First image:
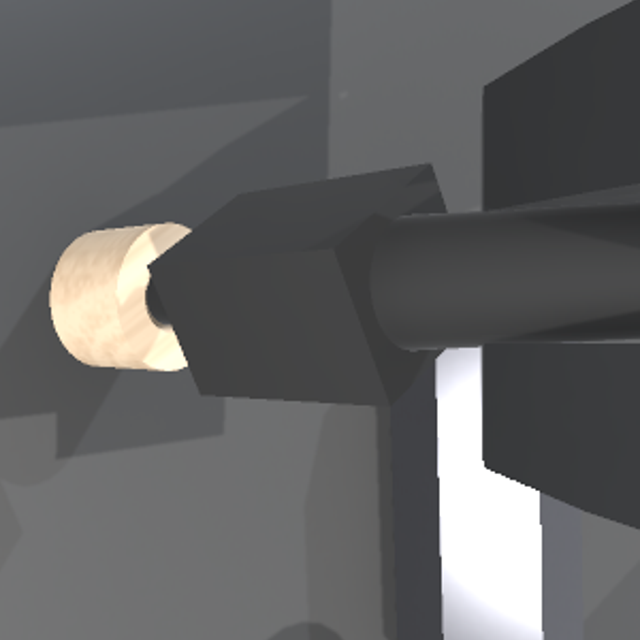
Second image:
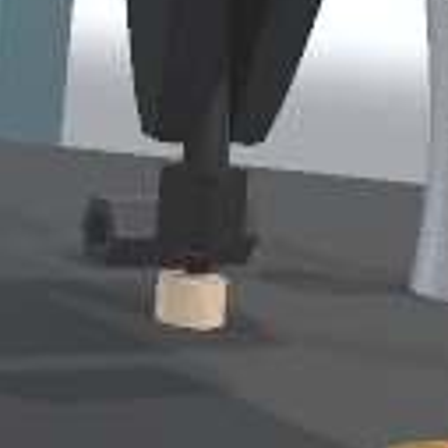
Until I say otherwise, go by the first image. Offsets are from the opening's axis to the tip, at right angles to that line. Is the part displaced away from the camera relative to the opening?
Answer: No
